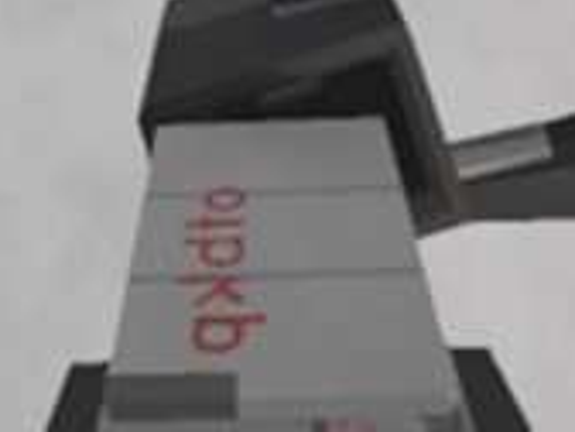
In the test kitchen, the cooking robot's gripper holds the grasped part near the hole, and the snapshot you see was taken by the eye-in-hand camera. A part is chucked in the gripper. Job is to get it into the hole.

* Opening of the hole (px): (302, 165)
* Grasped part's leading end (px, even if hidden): (273, 188)
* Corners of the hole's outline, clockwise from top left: (170, 130), (388, 59), (435, 201), (214, 272)
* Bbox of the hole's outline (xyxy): [170, 59, 435, 272]
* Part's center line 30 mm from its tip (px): (279, 347)
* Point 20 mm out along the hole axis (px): (312, 255)
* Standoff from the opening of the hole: 2 mm
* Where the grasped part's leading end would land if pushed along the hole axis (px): (273, 180)
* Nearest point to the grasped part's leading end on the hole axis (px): (302, 173)
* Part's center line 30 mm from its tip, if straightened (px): (282, 345)
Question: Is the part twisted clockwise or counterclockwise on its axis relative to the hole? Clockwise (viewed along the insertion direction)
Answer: Clockwise
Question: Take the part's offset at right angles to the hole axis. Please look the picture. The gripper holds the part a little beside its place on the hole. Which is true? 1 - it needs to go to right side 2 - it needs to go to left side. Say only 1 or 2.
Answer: 1
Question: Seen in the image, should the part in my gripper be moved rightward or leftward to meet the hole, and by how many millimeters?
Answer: Rightward, 4 mm
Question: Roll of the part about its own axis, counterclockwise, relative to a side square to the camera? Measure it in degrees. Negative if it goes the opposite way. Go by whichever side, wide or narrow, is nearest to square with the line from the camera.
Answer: +1.2
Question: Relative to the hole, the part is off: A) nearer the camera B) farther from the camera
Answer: B
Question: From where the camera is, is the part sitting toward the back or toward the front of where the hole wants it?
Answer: back
